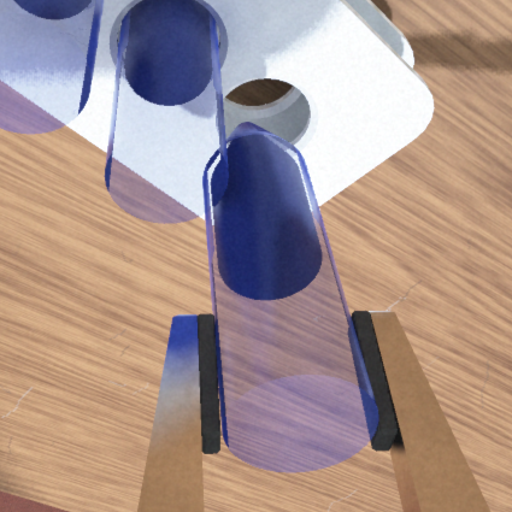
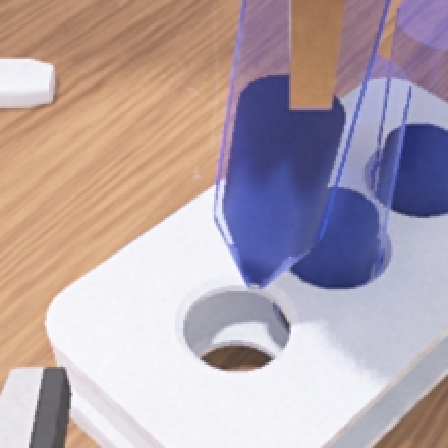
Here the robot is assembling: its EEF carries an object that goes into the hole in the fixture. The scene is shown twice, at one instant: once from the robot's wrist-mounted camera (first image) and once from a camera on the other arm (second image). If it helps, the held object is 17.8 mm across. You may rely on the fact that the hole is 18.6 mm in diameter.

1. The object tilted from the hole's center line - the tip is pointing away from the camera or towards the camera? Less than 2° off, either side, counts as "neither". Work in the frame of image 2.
neither

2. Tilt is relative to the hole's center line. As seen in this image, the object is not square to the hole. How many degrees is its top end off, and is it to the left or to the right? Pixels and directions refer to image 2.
6 degrees, to the right

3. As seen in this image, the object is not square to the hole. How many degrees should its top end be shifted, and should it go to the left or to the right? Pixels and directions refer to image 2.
6 degrees, to the left

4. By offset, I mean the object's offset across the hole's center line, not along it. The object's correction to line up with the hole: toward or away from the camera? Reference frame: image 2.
Toward

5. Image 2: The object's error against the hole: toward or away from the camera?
Away

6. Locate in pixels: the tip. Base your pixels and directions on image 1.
(246, 132)

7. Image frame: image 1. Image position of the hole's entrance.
(263, 123)

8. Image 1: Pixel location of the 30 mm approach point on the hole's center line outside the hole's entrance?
(278, 230)

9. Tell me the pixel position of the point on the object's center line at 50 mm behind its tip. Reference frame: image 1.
(281, 323)

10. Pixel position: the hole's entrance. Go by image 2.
(237, 322)

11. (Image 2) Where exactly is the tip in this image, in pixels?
(255, 279)

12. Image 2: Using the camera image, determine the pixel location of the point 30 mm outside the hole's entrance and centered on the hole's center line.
(238, 198)

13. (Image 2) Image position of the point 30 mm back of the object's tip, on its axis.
(283, 149)

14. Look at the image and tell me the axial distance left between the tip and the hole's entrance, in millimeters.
6.9 mm

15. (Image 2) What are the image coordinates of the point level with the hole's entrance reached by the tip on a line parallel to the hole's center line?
(255, 304)

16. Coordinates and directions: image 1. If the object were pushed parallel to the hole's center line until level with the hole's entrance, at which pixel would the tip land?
(244, 110)
